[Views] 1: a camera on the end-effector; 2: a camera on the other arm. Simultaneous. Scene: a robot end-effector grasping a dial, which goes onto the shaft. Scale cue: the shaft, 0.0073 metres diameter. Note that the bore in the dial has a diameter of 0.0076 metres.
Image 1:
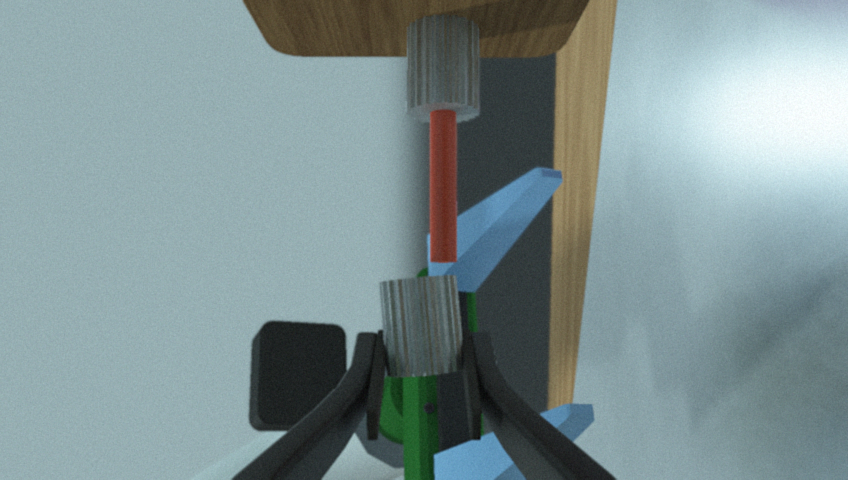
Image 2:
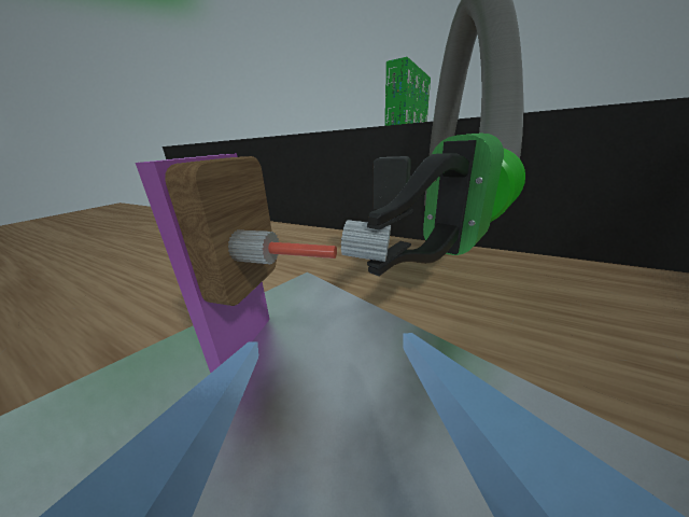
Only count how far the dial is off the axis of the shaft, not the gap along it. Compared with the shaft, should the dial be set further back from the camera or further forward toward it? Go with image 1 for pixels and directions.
Further back
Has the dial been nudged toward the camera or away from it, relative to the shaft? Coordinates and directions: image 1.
Toward it
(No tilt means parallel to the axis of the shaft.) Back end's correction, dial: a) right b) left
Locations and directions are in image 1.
b
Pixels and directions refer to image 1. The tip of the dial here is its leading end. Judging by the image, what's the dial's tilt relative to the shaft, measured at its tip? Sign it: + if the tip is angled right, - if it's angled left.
-5°
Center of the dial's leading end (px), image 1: (417, 279)
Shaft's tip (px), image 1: (443, 261)
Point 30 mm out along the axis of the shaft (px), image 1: (443, 375)
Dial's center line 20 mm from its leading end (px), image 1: (424, 356)
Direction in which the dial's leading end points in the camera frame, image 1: [-0.09, -0.99, 0.11]
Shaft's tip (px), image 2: (335, 252)
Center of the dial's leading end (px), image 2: (345, 237)
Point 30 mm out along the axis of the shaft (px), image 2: (389, 256)
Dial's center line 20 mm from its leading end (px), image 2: (381, 242)
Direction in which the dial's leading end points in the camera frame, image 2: [-0.96, -0.15, 0.26]
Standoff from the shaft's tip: 4.9 mm
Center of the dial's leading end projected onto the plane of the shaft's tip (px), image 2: (337, 237)
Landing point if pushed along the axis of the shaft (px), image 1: (417, 260)
